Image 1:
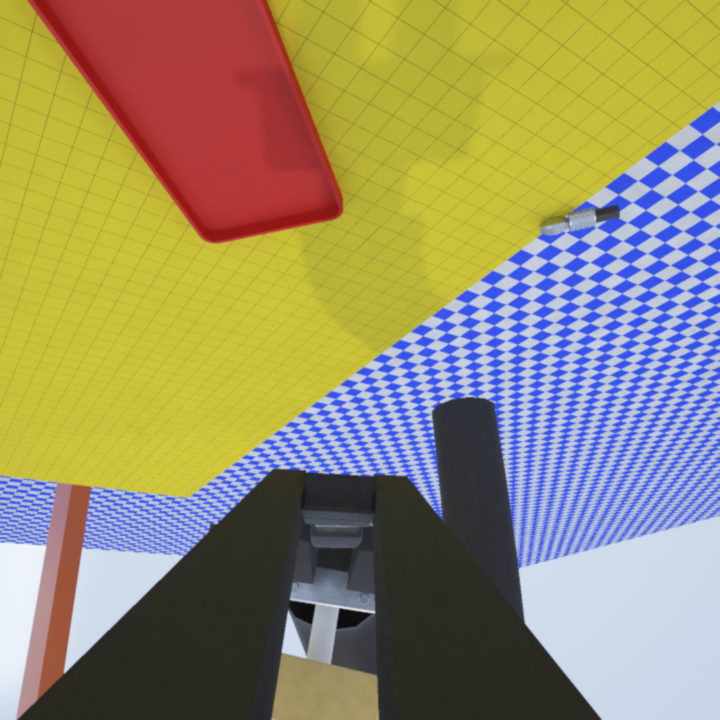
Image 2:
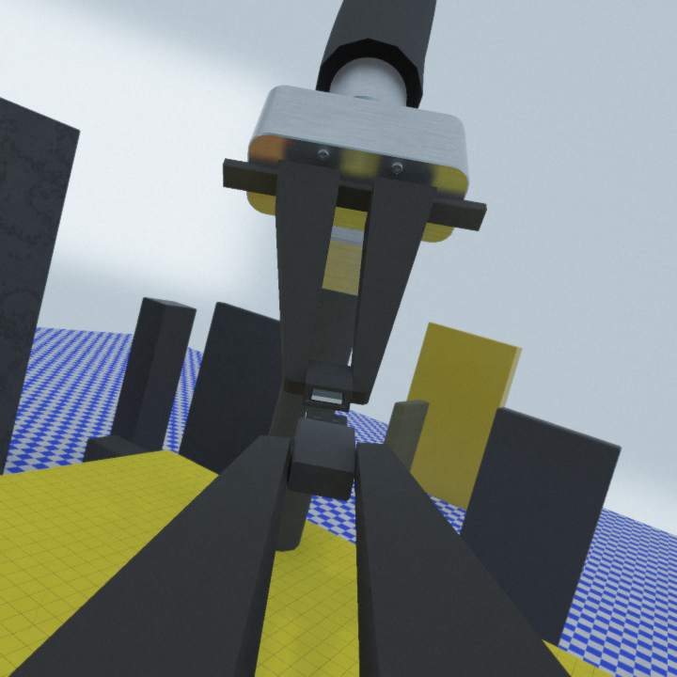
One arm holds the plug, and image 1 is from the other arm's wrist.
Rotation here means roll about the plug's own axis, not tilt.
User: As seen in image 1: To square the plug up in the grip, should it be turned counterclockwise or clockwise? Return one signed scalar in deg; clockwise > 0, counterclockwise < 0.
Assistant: 7
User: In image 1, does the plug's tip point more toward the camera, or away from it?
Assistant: Toward
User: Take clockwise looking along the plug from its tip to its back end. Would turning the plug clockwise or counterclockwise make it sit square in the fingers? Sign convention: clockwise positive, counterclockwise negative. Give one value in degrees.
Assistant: 7
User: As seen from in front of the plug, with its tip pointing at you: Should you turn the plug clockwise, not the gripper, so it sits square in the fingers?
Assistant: Yes
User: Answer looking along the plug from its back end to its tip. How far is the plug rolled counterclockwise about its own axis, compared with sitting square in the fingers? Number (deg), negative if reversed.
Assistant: -7
